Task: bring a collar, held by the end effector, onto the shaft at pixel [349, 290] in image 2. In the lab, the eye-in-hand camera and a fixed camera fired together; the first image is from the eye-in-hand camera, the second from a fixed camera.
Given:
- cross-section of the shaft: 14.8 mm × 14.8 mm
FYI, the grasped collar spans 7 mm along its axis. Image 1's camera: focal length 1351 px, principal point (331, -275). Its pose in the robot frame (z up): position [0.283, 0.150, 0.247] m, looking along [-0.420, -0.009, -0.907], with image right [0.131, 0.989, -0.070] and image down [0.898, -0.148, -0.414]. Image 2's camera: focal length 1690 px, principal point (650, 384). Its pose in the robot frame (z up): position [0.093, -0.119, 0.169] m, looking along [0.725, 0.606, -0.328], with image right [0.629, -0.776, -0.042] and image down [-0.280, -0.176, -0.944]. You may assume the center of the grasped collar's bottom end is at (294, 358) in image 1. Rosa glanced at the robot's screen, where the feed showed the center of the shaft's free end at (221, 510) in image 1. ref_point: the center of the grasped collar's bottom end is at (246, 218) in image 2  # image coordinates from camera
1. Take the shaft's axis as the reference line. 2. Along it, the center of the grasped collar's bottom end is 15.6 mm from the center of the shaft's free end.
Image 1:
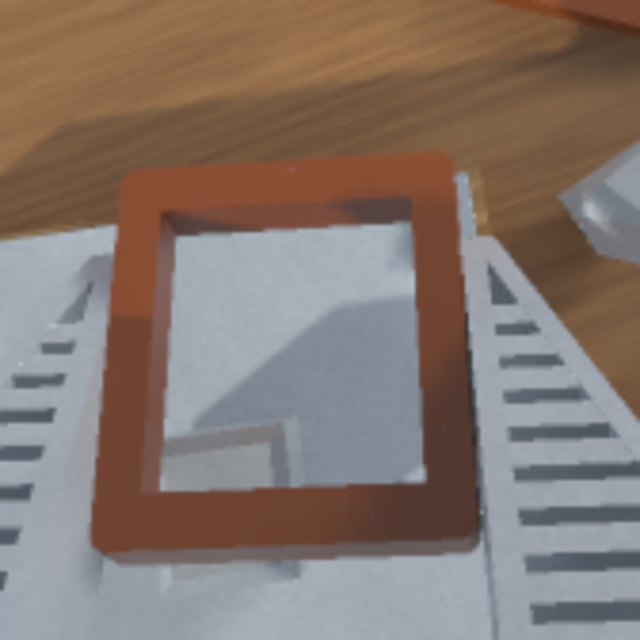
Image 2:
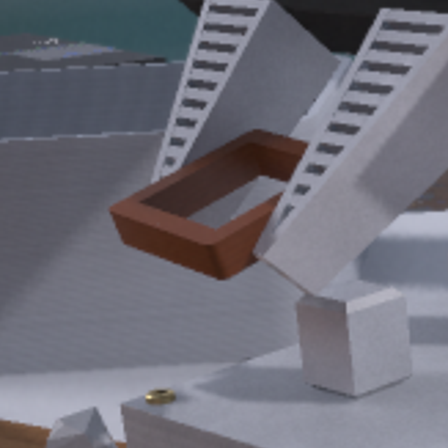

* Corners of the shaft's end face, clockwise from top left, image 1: (163, 457), (269, 442), (281, 565), (172, 581)
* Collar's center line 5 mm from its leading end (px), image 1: (286, 343)
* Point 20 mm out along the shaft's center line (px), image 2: (338, 187)
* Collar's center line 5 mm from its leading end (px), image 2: (237, 194)
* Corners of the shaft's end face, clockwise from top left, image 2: (306, 293), (352, 278), (392, 287), (346, 302)
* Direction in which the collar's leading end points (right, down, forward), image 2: [0.20, 0.82, 0.54]
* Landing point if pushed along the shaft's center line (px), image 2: (256, 299)
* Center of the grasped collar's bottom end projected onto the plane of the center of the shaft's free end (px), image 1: (308, 357)

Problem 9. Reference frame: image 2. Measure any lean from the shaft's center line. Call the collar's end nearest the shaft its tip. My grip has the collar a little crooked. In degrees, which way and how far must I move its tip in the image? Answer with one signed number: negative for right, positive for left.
11.8°

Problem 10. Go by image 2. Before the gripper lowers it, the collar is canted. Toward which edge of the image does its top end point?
Left

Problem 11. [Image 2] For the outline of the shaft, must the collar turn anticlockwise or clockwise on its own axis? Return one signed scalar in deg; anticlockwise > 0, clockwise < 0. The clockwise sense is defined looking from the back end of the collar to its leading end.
5.3

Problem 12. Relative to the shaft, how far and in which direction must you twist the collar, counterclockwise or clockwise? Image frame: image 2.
Twist it 5.3° counterclockwise.

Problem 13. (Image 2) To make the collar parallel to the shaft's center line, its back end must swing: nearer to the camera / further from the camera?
Further

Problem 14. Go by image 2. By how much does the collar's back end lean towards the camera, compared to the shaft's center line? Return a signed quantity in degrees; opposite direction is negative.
11.6
